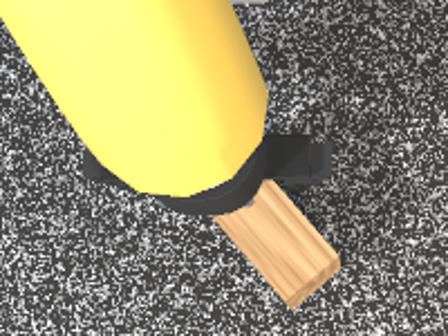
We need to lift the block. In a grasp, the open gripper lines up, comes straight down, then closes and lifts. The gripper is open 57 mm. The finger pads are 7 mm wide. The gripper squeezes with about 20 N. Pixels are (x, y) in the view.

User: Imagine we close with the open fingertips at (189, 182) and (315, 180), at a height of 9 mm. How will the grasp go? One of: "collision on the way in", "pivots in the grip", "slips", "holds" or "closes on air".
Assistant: slips
